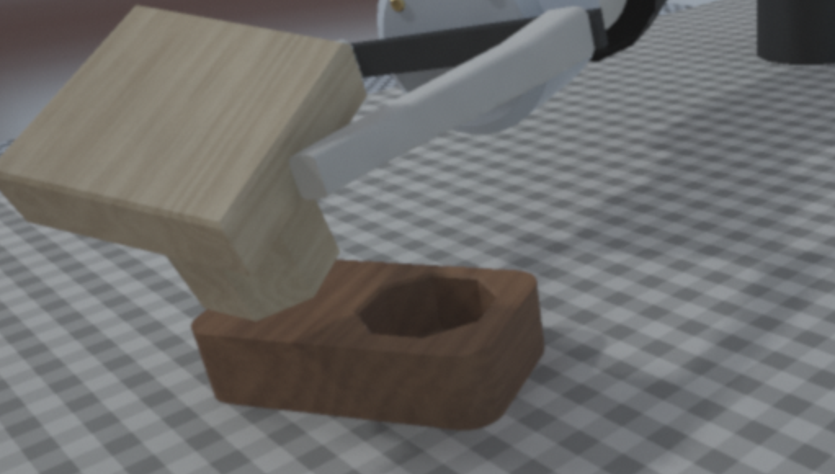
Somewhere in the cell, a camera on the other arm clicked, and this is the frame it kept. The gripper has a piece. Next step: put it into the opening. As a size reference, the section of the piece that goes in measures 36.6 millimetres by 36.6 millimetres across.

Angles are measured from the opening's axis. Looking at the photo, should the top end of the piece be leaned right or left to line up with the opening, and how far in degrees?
Right, 8°
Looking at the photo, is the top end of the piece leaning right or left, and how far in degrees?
Left, 8°
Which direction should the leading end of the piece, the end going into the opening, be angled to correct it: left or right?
left
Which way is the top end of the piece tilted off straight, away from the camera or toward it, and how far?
Toward the camera, 26 degrees
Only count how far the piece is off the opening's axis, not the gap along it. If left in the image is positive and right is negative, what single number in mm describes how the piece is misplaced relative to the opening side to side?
+39.8 mm
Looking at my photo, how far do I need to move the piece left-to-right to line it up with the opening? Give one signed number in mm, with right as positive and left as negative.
+39.8 mm
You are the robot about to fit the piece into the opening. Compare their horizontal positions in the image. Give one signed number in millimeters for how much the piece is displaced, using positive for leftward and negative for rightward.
+39.8 mm
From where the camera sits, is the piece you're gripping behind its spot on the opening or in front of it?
In front
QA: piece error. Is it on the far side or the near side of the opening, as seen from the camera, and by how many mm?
Near side, 8.0 mm
